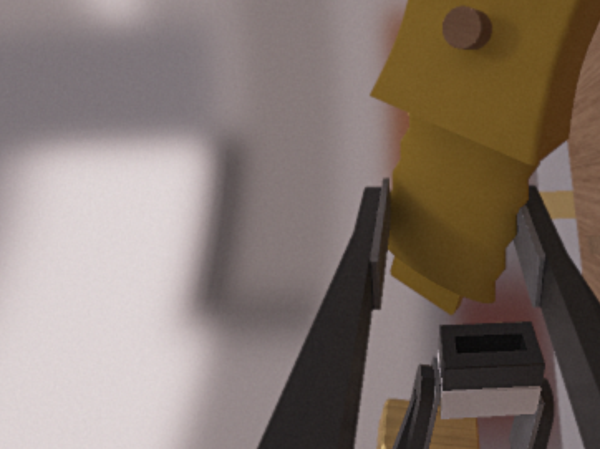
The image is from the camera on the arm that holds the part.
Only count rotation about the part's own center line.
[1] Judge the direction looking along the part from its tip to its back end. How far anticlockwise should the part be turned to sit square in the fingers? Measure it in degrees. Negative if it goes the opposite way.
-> -30.6

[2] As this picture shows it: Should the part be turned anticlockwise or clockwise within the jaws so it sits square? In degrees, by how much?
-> anticlockwise, 30.6 degrees

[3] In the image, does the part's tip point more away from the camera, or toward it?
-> away

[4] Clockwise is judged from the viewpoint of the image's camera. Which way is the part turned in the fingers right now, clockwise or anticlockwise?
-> clockwise
